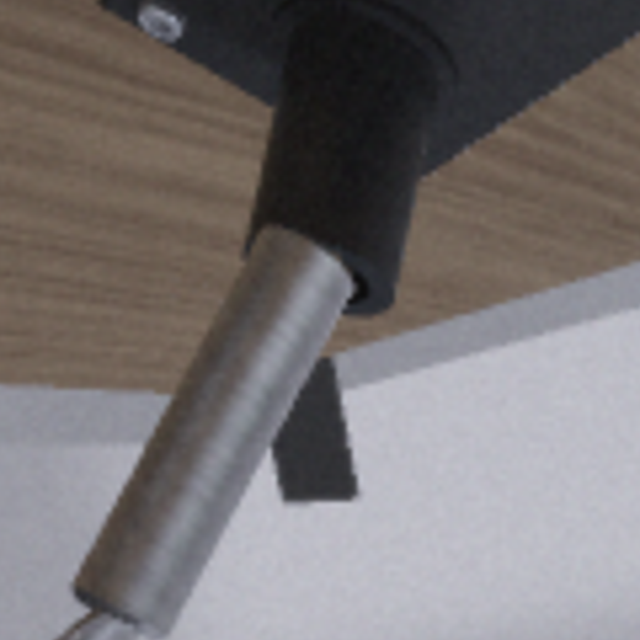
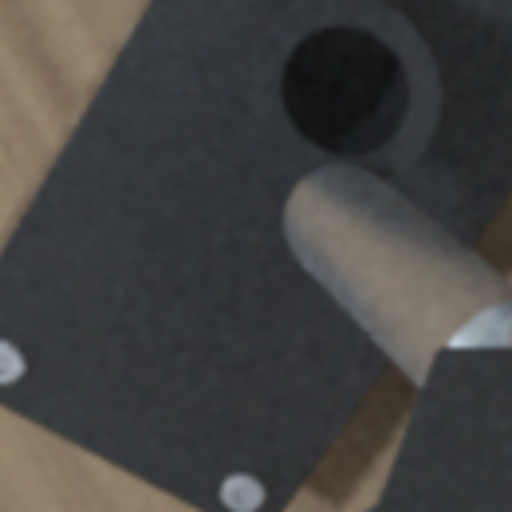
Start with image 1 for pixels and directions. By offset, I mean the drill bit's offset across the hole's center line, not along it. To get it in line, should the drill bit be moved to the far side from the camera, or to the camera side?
To the far side from the camera, 10.5 mm.
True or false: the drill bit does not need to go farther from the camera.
False
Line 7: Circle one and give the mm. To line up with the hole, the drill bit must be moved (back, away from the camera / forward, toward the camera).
Back, away from the camera, 10.5 mm
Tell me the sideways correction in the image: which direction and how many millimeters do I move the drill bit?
Right, 1.3 mm
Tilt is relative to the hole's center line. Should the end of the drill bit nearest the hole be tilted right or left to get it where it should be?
left
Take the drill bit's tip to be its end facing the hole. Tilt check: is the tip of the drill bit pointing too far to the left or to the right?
right
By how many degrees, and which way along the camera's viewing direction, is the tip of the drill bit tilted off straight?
5° toward the camera
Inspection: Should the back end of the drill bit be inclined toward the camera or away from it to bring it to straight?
The back end should be inclined 5° toward the camera.
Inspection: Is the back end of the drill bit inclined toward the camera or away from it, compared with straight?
The back end is inclined 5° away from the camera.
